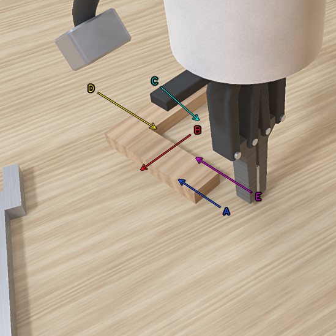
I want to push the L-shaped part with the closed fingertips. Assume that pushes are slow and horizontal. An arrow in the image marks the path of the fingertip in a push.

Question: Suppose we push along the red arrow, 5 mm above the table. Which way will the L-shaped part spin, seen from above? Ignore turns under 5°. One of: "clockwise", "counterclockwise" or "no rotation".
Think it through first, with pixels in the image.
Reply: The push goes from (190, 135) to (141, 169).
In the image, it goes mostly left.
The center of mass is at (164, 136).
The push's line passes below the center of mass.
Pushing left, below the center of mass, turns it clockwise.
Answer: clockwise
